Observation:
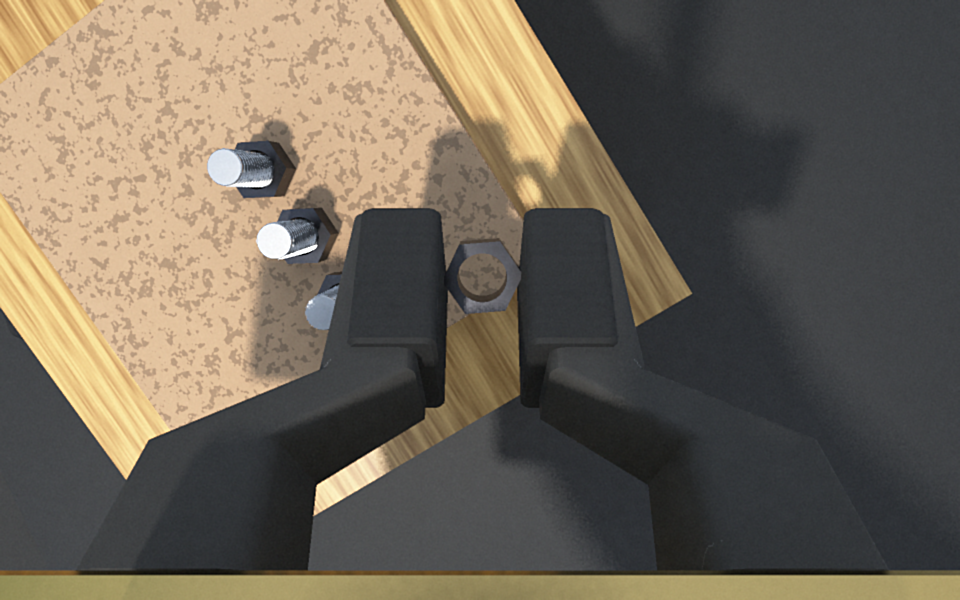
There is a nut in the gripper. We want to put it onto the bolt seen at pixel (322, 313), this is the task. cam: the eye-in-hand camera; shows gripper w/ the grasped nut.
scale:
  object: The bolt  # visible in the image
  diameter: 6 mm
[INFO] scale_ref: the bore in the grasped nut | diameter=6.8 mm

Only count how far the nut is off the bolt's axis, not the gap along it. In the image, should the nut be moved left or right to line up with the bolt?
Left
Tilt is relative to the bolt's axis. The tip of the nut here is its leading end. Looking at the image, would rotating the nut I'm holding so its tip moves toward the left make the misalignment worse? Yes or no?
Yes
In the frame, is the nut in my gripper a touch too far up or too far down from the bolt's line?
up
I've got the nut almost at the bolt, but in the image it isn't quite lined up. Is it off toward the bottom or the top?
top
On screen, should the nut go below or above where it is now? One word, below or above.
below
